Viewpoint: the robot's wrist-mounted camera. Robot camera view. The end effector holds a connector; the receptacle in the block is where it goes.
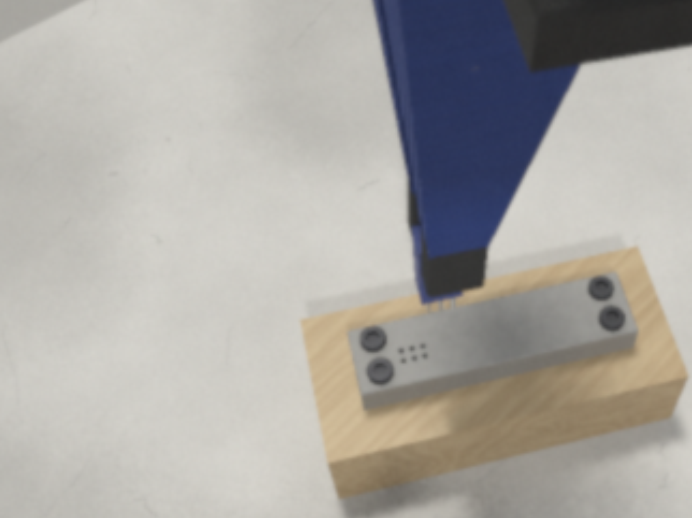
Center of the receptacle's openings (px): (413, 353)
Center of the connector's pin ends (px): (439, 303)
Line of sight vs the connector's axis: 28°
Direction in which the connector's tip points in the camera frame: [-0.02, 0.53, 0.85]
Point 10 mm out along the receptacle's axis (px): (411, 333)
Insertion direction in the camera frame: [-0.02, 0.53, 0.85]
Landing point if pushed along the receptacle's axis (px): (441, 365)
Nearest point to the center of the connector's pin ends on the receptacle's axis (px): (407, 290)
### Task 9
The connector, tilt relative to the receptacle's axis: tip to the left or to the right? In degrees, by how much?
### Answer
Unclear from this view: somewhere between 34° left and 10° right. I'd look again from closer, or from another side.
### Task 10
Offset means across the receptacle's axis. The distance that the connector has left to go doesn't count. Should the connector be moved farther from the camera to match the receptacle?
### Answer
Yes
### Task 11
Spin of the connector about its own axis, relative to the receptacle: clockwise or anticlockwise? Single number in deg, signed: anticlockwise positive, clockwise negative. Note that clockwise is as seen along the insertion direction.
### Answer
0
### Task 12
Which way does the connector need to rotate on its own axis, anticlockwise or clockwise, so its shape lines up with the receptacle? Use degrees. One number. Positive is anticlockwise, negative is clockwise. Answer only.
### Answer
0
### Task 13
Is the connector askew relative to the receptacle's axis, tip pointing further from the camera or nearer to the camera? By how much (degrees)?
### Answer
Hard to tell from this view: probably between 13° nearer and 31° further. A closer look or another angle would help.
